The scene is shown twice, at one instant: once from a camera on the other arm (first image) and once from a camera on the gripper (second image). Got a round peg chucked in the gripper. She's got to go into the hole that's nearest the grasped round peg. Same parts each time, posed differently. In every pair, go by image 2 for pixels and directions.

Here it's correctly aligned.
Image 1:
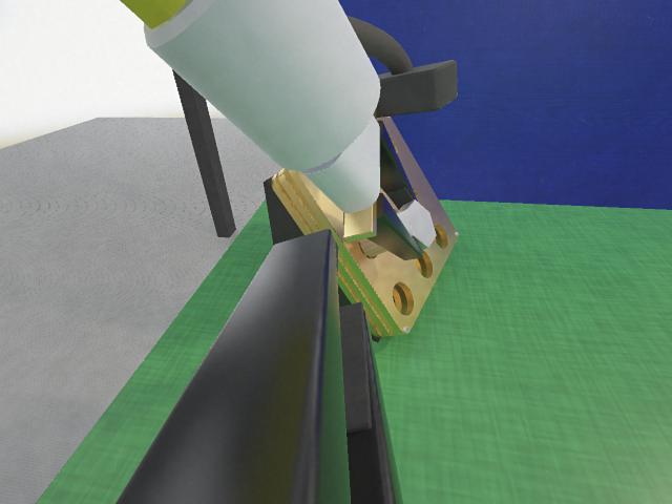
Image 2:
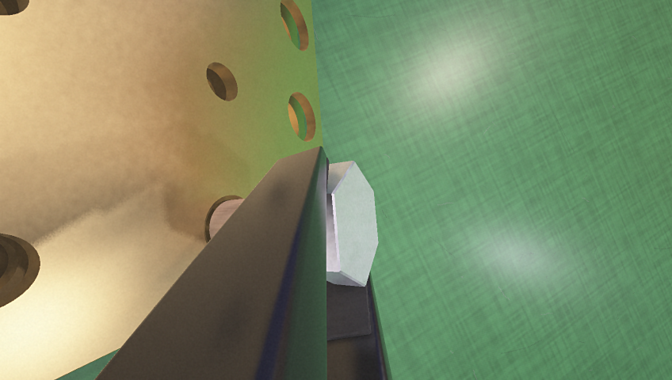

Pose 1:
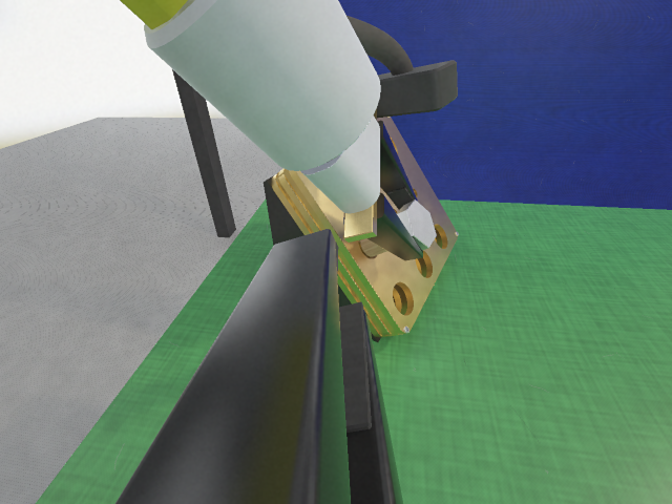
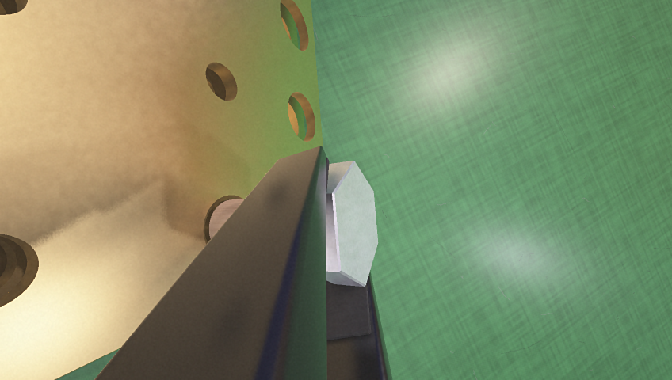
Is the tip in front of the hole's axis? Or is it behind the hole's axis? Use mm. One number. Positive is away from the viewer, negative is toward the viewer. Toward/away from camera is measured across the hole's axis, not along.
0
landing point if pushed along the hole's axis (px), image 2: (232, 226)

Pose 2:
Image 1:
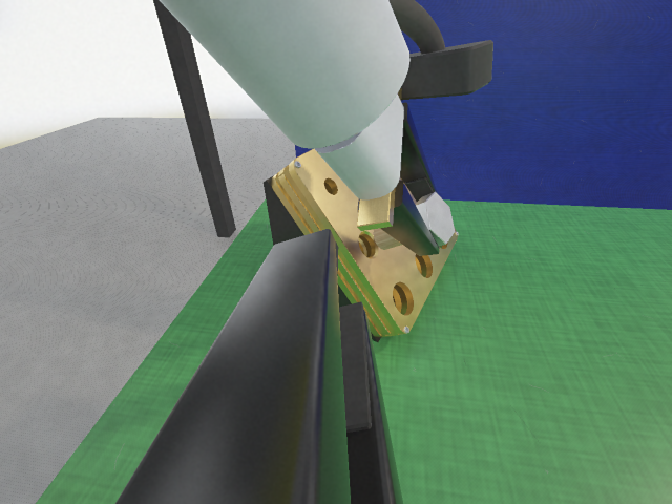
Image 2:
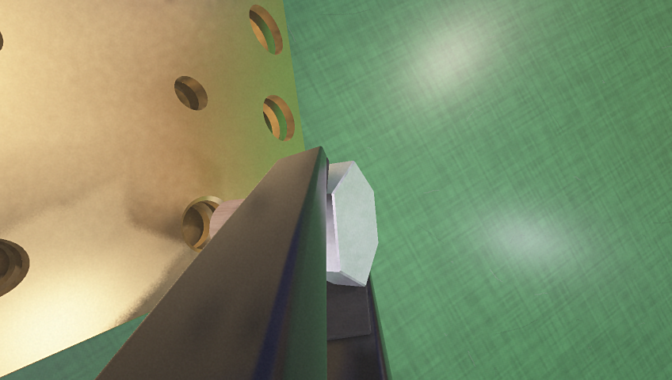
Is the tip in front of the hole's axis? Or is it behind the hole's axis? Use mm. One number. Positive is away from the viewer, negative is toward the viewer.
-2
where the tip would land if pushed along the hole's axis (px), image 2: (205, 229)
